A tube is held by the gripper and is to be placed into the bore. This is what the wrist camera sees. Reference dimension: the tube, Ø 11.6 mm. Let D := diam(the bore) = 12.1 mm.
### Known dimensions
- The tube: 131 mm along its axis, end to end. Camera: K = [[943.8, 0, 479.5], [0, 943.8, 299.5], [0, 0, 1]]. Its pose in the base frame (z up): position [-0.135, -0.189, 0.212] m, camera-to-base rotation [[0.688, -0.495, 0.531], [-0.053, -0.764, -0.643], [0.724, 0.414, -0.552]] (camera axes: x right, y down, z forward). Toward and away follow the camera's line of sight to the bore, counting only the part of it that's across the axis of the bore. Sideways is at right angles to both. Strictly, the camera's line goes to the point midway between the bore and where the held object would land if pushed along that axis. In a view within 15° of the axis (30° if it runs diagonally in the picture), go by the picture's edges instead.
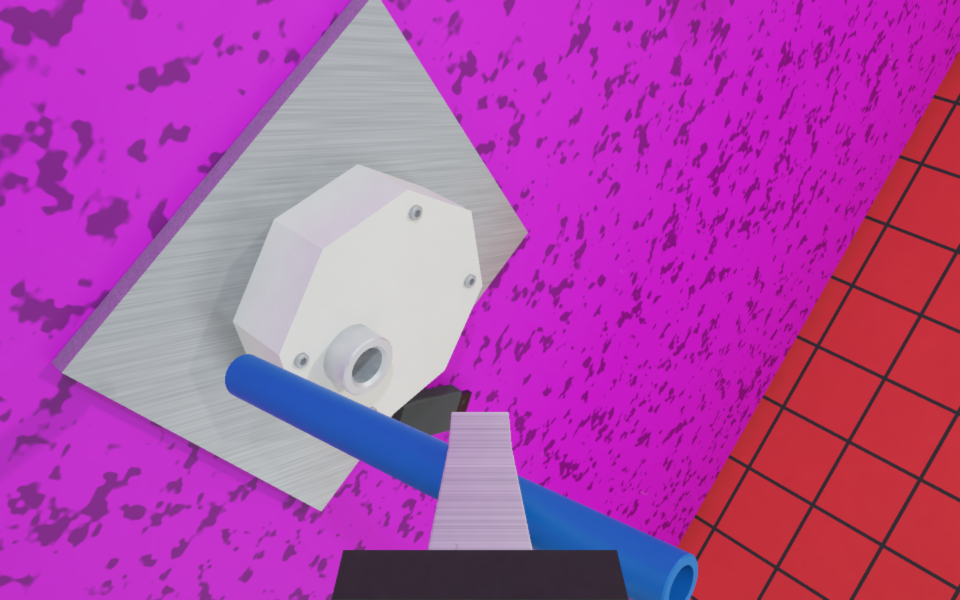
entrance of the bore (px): (369, 367)
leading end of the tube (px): (244, 375)
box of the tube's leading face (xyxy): [224, 354, 262, 396]
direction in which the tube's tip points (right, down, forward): [-0.73, -0.22, 0.64]
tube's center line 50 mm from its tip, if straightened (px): (370, 474)
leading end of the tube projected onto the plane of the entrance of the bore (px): (239, 371)

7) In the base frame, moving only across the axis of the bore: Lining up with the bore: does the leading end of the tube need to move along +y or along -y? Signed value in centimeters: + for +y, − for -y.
-2.85

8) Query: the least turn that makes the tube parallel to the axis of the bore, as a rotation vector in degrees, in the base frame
[12, -3, 0]

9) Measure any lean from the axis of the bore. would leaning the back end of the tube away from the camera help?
yes

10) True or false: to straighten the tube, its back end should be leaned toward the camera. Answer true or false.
false

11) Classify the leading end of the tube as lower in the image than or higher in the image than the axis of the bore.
lower

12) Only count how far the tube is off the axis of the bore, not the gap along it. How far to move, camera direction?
44.3 mm away from the camera.

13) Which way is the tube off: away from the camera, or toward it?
toward

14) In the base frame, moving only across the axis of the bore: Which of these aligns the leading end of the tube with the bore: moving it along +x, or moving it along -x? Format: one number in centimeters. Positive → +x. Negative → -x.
4.06

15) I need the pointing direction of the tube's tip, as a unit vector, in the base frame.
[-0.05, -0.20, -0.98]

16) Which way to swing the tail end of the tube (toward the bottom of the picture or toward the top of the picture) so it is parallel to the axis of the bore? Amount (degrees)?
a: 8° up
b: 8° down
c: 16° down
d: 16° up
b

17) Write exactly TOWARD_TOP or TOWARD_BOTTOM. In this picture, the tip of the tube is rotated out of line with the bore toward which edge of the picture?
TOWARD_BOTTOM
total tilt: 12°
